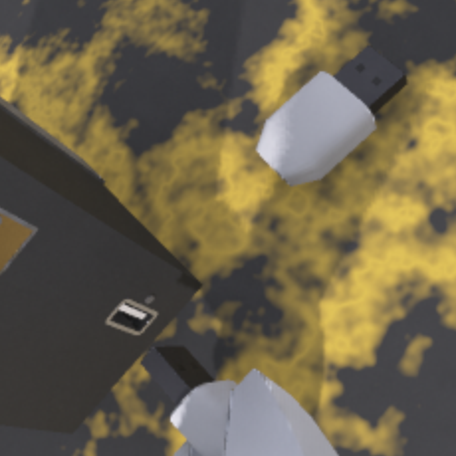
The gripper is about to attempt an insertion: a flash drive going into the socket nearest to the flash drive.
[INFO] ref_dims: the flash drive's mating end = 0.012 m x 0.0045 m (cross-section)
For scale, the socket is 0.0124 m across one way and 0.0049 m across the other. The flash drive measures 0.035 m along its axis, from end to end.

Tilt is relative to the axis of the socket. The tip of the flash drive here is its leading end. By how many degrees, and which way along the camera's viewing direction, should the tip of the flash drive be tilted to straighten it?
6° away from the camera
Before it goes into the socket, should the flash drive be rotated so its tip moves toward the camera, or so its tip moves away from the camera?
It should be rotated so its tip moves away from the camera.
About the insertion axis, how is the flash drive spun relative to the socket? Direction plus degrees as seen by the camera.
CCW 10°
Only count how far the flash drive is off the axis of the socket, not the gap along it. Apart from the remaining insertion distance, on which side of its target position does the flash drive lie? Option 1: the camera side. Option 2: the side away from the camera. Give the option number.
1
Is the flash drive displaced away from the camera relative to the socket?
No
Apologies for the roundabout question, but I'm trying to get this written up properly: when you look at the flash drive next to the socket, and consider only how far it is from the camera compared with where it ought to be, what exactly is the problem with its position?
It's too close to the camera
